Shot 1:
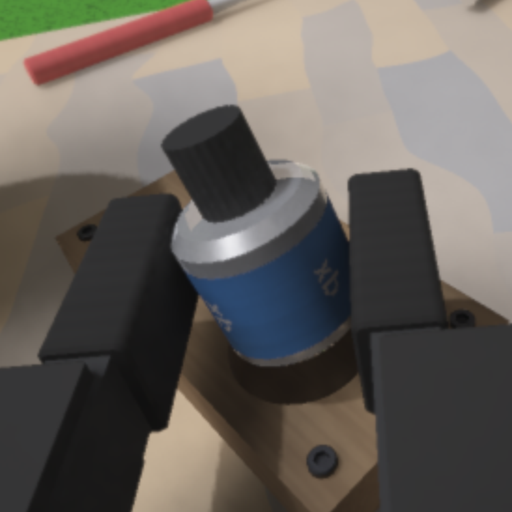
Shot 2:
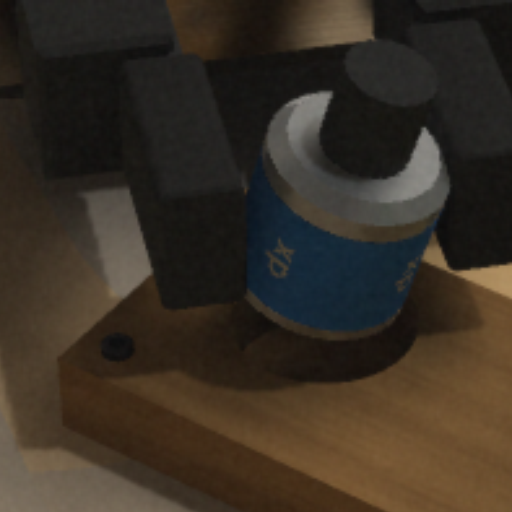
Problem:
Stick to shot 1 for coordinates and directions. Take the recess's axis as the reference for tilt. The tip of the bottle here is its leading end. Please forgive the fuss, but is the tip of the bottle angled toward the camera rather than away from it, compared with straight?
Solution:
Yes
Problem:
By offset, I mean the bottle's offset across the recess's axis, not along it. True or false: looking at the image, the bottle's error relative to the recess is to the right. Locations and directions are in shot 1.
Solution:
True
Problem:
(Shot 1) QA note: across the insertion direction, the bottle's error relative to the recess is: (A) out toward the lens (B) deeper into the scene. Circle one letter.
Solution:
A
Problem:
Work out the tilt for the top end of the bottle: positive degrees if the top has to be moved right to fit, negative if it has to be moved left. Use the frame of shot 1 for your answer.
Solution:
+12°
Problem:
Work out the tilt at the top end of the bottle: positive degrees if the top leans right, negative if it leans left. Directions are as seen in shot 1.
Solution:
-12°
